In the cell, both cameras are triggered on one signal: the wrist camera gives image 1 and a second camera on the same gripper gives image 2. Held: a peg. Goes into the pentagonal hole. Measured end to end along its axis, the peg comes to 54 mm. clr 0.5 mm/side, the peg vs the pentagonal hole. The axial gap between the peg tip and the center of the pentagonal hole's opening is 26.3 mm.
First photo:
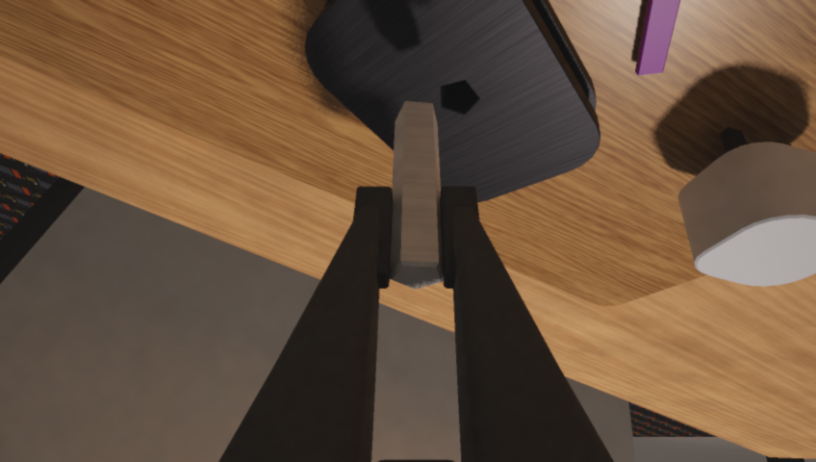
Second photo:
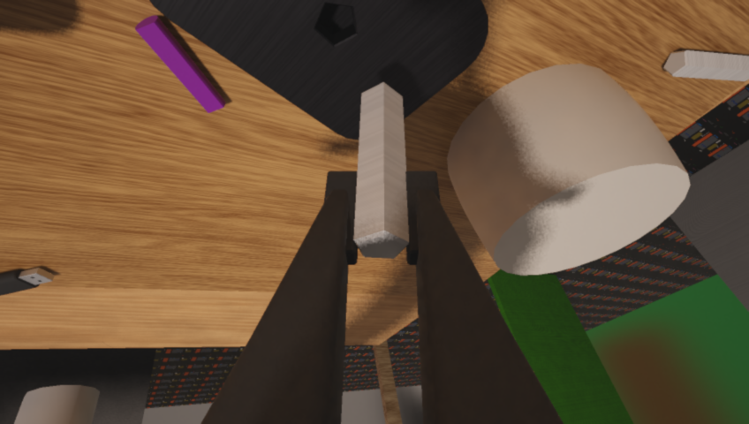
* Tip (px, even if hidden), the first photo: (417, 115)
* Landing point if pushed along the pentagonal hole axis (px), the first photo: (430, 64)
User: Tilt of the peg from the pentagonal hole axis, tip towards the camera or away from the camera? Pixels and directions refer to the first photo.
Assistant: Away
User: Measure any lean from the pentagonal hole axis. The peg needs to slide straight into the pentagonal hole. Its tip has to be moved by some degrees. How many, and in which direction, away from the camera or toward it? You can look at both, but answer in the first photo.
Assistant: 3 degrees, toward the camera.
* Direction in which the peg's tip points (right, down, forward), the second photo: [0.00, -0.81, 0.59]
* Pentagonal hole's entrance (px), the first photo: (458, 97)
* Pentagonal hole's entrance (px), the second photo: (336, 24)
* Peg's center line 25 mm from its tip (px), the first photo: (417, 177)
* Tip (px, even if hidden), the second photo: (381, 99)
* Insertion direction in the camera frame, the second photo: [-0.18, -0.78, 0.60]
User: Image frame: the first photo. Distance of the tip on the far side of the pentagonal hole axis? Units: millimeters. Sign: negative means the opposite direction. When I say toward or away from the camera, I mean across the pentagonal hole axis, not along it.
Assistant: -10.5
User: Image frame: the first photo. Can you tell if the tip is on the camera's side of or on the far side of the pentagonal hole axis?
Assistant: Camera's side
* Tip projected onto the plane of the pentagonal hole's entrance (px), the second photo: (368, 55)
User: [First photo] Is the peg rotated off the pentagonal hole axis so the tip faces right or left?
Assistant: Left
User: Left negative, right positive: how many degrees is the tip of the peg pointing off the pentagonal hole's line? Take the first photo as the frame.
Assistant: -10°
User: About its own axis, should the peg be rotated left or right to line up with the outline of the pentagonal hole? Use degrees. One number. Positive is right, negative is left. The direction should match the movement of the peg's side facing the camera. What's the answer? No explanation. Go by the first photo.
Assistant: -29
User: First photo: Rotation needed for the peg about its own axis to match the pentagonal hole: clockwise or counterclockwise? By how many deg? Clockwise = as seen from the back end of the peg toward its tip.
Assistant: 29° counterclockwise
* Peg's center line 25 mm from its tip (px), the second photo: (381, 155)
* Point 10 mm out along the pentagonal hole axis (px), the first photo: (454, 116)
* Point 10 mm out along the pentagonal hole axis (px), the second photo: (340, 39)
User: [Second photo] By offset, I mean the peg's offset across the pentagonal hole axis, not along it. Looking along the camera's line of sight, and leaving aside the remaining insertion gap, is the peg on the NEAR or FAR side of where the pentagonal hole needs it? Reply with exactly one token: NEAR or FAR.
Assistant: FAR
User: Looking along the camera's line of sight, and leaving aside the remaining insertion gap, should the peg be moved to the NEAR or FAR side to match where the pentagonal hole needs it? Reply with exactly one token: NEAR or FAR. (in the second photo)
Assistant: NEAR
